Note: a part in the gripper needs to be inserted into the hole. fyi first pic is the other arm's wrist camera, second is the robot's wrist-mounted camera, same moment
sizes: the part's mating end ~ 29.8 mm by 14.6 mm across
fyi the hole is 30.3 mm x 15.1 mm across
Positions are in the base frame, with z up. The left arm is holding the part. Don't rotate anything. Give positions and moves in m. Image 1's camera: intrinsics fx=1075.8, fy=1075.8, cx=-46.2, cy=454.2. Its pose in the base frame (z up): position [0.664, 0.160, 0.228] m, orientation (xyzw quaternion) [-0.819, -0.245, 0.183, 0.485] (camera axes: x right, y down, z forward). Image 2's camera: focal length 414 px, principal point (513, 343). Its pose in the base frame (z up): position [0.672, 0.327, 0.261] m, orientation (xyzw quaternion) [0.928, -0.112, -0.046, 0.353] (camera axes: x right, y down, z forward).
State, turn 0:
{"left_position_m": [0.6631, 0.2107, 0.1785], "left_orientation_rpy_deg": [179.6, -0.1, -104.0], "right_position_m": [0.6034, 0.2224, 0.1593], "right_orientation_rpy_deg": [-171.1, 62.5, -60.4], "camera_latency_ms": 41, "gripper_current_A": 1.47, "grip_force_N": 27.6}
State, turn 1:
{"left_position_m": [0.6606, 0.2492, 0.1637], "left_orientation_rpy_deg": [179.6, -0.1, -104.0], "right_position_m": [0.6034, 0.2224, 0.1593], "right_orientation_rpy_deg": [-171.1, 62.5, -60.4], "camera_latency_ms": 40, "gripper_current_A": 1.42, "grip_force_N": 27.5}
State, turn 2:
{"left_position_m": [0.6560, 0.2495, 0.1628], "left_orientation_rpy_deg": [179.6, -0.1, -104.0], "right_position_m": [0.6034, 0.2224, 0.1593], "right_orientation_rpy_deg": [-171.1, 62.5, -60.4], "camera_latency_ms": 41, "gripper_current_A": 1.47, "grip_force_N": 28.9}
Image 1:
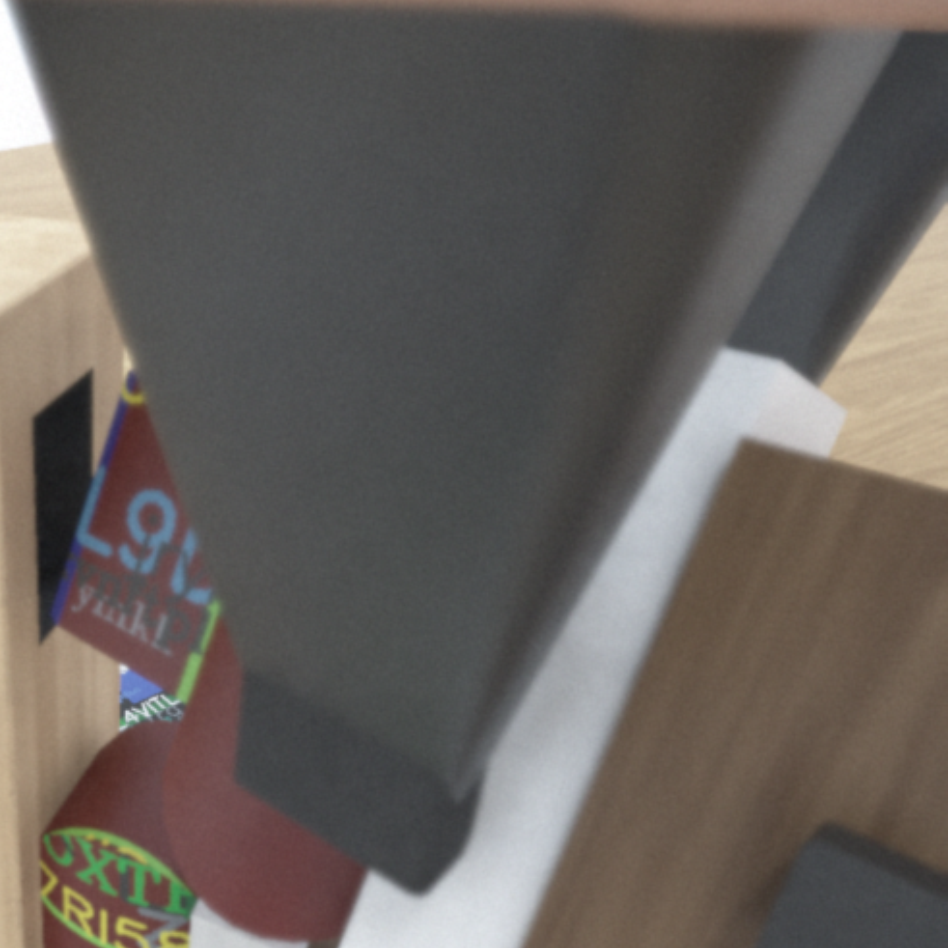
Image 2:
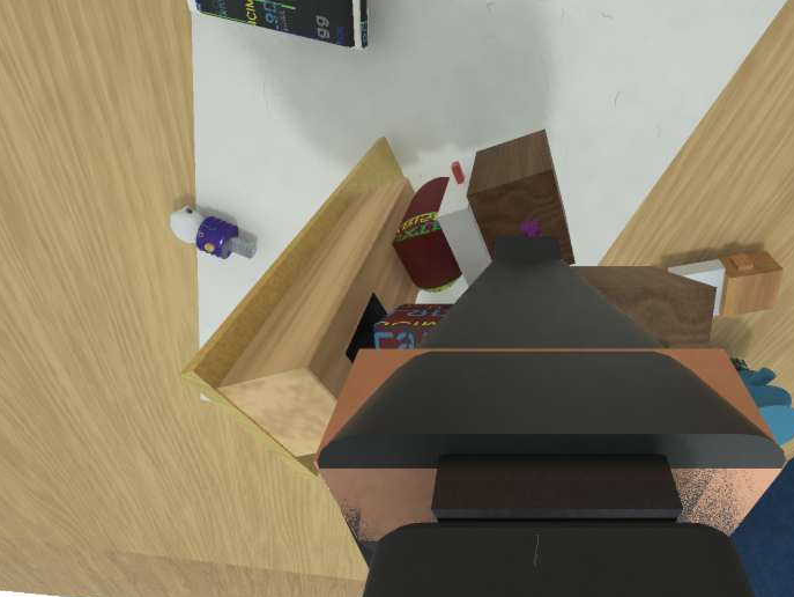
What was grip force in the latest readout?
28.9 N
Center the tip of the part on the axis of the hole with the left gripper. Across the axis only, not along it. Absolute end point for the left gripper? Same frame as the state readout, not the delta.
[0.6561, 0.2486, 0.1600]
